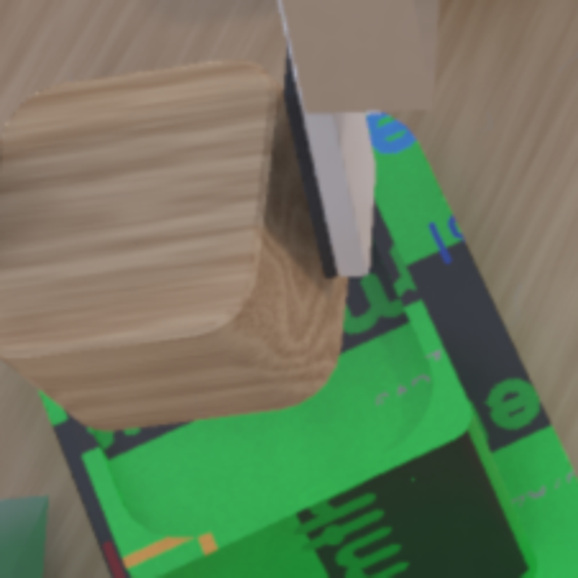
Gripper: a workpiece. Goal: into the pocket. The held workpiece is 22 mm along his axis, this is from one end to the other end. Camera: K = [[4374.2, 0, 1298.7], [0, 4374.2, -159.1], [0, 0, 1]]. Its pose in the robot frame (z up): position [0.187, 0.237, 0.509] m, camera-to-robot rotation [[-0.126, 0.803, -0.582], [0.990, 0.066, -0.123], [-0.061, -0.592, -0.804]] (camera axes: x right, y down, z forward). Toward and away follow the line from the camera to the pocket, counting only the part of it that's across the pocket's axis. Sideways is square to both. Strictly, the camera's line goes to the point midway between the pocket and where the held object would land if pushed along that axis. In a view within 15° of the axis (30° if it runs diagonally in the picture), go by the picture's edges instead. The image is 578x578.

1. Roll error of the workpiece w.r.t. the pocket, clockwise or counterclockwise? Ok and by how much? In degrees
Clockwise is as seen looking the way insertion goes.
27 degrees clockwise
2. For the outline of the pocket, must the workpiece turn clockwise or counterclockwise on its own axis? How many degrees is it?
27 degrees counterclockwise
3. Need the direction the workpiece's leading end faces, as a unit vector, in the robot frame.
[-0.12, 0.18, -0.98]
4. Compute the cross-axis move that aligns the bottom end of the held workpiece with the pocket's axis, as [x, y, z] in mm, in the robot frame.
[-7.4, -6.8, 0.0]
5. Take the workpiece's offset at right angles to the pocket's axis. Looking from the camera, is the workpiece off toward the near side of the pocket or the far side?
Near side
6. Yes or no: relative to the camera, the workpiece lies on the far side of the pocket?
No
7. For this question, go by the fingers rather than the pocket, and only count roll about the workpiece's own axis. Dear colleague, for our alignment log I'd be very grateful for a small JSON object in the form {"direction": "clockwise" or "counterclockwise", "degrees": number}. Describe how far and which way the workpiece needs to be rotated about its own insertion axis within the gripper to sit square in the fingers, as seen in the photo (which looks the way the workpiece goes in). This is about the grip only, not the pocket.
{"direction": "counterclockwise", "degrees": 3}
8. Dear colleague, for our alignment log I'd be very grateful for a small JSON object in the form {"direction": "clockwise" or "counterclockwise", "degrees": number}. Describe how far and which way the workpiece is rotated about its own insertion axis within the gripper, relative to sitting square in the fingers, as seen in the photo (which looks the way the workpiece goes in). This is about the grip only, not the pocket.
{"direction": "clockwise", "degrees": 3}
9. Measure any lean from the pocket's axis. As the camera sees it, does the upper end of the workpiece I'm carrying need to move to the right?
Yes
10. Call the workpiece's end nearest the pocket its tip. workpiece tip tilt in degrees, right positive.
12
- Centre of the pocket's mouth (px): (248, 365)
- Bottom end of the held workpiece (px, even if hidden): (215, 285)
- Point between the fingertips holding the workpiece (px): (164, 230)
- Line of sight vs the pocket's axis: 34 degrees
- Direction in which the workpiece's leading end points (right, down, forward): [0.25, 0.49, 0.84]
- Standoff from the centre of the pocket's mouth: 3.3 cm
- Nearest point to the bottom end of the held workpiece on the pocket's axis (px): (177, 226)
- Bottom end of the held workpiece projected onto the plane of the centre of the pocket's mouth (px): (285, 423)
